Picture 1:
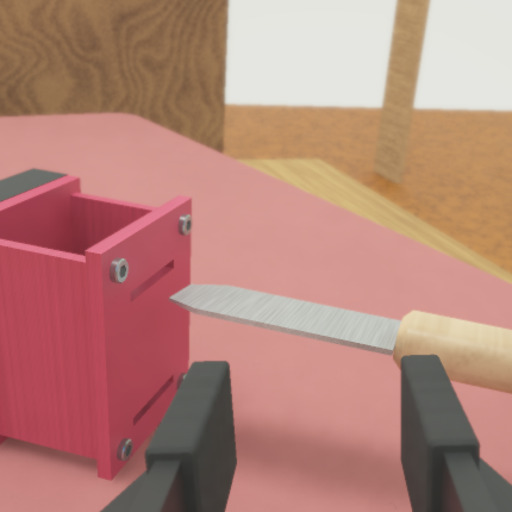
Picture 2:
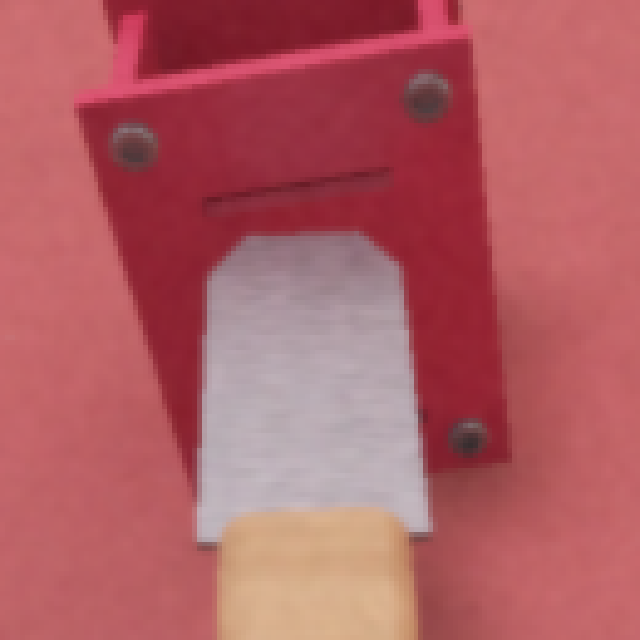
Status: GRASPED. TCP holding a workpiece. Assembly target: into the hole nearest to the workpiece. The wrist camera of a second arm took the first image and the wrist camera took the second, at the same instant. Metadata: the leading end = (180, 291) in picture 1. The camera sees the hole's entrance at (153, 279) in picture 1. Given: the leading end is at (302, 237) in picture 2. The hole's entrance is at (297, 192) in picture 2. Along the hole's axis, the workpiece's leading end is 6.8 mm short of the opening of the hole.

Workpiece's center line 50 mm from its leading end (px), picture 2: (313, 522)

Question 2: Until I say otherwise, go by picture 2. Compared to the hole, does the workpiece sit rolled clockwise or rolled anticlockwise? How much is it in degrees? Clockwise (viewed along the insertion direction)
Clockwise, 8°

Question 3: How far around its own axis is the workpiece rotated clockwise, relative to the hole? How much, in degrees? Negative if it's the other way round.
8
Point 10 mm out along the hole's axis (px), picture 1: (192, 287)
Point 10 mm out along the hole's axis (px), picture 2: (297, 237)
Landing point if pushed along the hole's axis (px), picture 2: (302, 207)
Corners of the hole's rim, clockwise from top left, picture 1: (130, 292), (173, 259), (173, 268), (130, 302)

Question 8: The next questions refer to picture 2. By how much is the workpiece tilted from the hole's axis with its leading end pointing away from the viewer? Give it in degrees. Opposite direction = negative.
0
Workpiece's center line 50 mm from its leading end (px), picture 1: (386, 335)
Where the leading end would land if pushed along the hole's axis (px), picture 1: (153, 286)
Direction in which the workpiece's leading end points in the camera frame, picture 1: [-0.97, -0.20, 0.15]

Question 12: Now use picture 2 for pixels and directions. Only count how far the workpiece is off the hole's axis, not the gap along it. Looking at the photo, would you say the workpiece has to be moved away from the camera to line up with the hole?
No
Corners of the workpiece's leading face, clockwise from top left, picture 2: (246, 237), (359, 232), (359, 237), (246, 242)

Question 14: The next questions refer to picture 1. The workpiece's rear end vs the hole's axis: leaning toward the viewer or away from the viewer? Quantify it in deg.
Away, 1°
